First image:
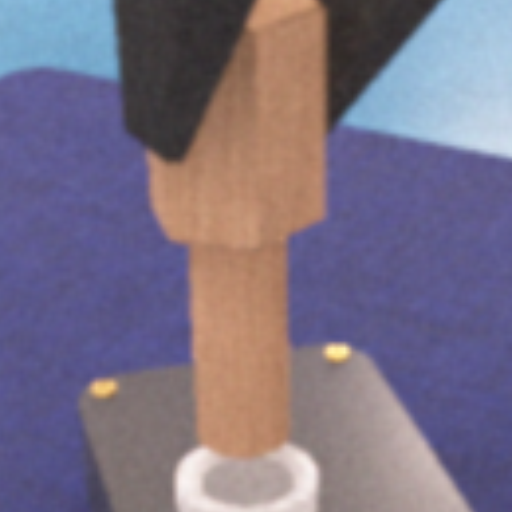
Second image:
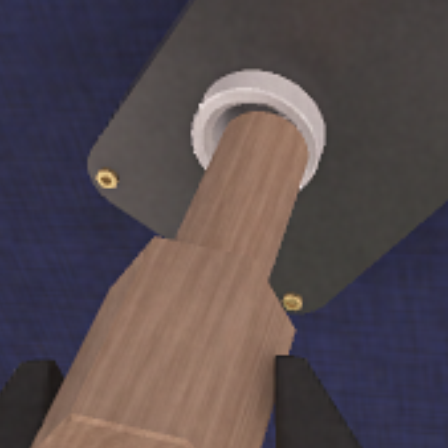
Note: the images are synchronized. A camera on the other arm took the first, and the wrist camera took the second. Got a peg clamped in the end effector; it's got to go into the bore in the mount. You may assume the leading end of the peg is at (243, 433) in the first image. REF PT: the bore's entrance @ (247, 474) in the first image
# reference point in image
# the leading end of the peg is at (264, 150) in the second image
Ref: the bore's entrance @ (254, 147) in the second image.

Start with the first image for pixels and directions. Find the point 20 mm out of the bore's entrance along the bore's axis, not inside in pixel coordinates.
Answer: (245, 367)

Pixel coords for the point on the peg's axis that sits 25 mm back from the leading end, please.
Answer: (239, 296)

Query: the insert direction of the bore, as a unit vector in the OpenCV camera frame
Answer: [0.06, 0.83, 0.56]

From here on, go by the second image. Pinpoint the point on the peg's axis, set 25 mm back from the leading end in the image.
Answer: (227, 245)

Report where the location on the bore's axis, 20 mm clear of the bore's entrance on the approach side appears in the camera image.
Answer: (224, 219)

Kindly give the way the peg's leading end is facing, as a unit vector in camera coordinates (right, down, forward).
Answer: [0.20, -0.71, 0.67]

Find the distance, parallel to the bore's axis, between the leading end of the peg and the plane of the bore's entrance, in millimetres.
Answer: 5.0 mm

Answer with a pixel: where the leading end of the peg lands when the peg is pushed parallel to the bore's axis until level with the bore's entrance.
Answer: (271, 133)

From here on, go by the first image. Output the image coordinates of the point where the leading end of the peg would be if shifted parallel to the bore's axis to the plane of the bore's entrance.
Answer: (244, 459)

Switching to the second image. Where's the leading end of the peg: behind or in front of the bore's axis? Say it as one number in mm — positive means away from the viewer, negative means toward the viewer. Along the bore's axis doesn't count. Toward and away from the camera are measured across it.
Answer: -4.1

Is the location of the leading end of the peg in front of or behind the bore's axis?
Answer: in front

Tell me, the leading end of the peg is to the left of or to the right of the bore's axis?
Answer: right

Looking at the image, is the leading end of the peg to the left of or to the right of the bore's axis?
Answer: right

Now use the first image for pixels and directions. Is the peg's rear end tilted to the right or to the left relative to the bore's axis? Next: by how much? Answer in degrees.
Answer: 0.6° left
